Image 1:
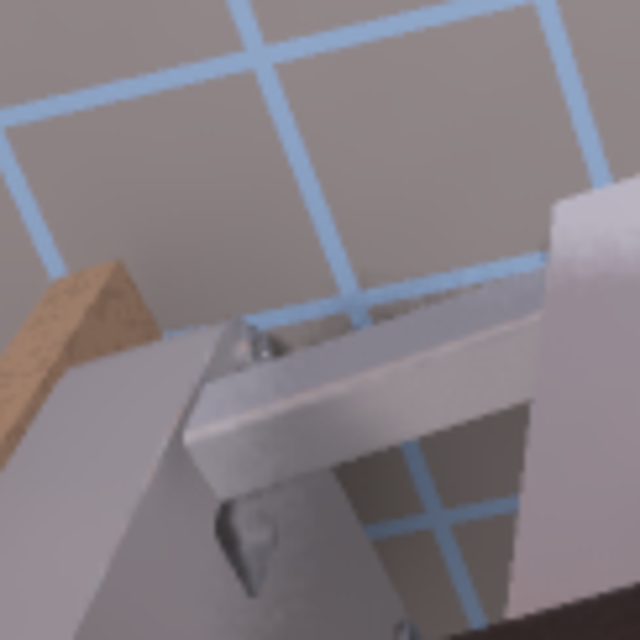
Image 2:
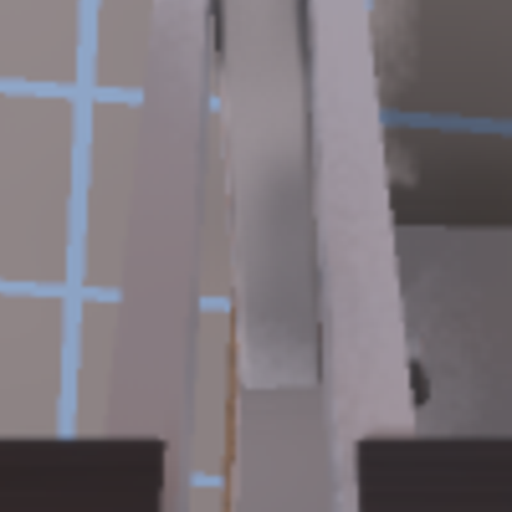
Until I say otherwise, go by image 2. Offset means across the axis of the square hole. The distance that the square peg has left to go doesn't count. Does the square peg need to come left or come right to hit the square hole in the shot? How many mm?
Right, 12.0 mm
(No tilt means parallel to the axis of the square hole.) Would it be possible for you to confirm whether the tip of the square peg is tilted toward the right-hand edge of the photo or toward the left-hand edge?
It is tilted toward the right-hand edge.
